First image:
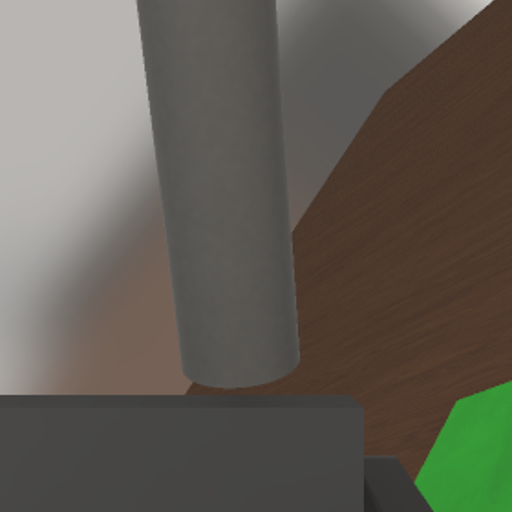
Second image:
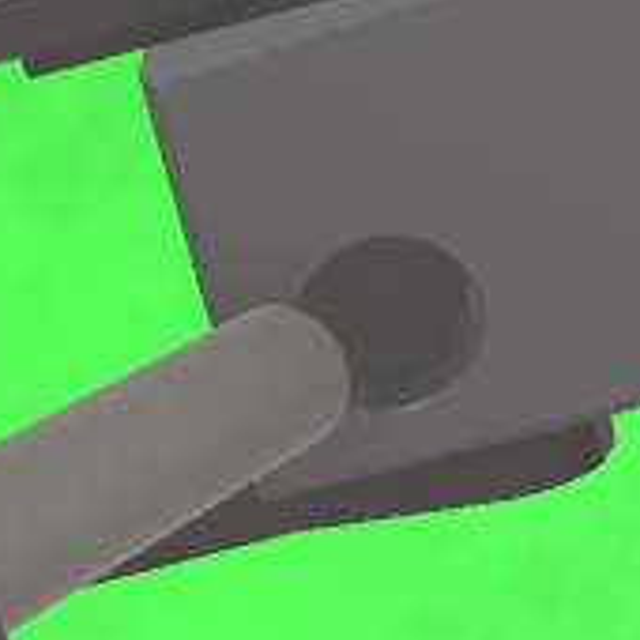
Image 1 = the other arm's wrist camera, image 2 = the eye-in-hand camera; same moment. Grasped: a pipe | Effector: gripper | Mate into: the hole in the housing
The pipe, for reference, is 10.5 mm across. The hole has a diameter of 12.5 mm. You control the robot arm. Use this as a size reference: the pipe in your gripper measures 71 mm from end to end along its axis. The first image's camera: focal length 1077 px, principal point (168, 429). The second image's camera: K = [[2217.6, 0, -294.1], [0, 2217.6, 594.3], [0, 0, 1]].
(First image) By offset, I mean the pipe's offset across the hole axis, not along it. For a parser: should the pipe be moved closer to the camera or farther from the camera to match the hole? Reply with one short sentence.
It should be moved farther from the camera.
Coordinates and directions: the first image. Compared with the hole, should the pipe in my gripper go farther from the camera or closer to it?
It should go farther from the camera.
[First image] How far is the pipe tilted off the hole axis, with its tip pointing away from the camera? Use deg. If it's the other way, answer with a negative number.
27
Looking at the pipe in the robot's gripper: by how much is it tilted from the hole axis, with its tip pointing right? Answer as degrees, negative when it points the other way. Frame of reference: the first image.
5
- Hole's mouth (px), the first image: (227, 396)
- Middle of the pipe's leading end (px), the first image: (240, 361)
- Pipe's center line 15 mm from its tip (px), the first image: (224, 195)
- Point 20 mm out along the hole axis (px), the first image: (227, 187)
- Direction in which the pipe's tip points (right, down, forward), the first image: [0.12, 0.88, 0.46]
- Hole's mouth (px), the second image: (387, 326)
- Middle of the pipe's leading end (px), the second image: (280, 377)
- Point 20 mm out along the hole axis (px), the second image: (402, 412)
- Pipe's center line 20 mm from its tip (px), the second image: (134, 460)
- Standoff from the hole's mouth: 3.0 mm
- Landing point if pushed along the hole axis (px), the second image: (280, 365)
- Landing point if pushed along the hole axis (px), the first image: (240, 395)
